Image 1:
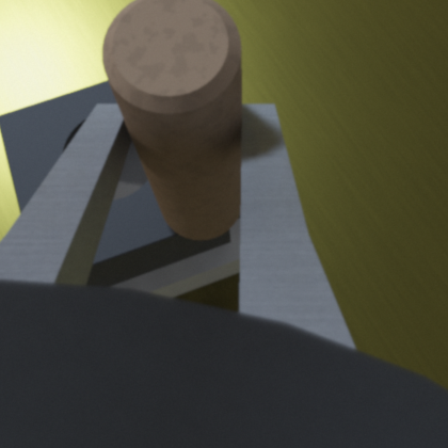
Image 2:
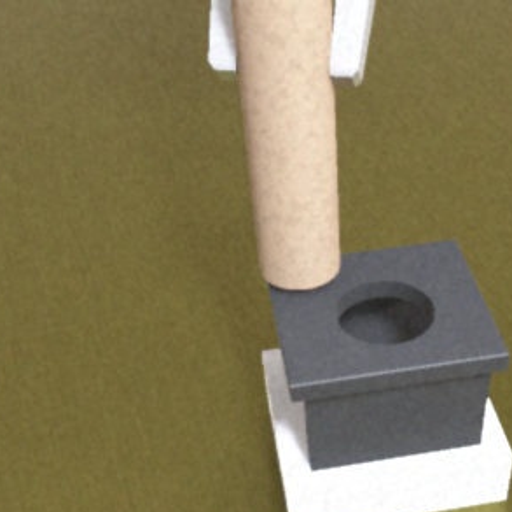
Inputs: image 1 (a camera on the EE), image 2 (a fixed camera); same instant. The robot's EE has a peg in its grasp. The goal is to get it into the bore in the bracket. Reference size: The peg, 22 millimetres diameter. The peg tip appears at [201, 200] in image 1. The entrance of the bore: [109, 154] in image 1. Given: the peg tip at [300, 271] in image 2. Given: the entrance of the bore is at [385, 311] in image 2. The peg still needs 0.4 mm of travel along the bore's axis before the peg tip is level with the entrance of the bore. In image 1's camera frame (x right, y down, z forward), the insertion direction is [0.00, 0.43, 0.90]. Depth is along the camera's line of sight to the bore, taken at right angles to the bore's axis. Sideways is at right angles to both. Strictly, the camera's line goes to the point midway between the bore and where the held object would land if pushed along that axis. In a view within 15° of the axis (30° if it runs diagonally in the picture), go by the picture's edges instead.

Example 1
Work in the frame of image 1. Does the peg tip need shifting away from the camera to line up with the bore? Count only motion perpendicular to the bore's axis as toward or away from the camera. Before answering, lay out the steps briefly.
Image 1: leading end at [201, 200], bore at [109, 154]
Image 2: leading end at [300, 271], bore at [385, 311]
Let g be the gap along the axis, d the offset away from image 1's camera, and s the offset to the right in image 1
s ≈ 19.1 mm
In image 1 it looks -21.5 mm out along the axis: 0.4 g + 0.91 d - 0.11 s = -21.5
In image 2 it looks 10.8 mm out along the axis: 0.77 g - 0.62 d - 0.15 s = 10.8
Solving: g = 0.4 mm, d = -21.5 mm
Answer: Yes
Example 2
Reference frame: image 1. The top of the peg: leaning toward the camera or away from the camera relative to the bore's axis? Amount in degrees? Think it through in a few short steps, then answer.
If it were straight, the peg would be seen about 18° from end-on
It's seen about 16° from end-on
Its top leans 18 - 16 = 2° toward the camera, so its leading end points away from the camera
Answer: Toward, 2°
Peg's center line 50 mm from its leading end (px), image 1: [188, 133]
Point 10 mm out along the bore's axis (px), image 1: [103, 140]
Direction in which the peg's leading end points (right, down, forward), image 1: [0.00, 0.40, 0.92]
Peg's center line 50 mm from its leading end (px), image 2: [287, 94]
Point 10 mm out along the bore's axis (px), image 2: [385, 280]
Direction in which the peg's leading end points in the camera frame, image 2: [0.02, 0.70, 0.71]
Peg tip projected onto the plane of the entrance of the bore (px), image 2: [300, 272]
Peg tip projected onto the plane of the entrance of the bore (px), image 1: [202, 201]
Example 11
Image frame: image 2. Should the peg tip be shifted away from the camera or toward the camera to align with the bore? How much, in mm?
Toward, 17.9 mm
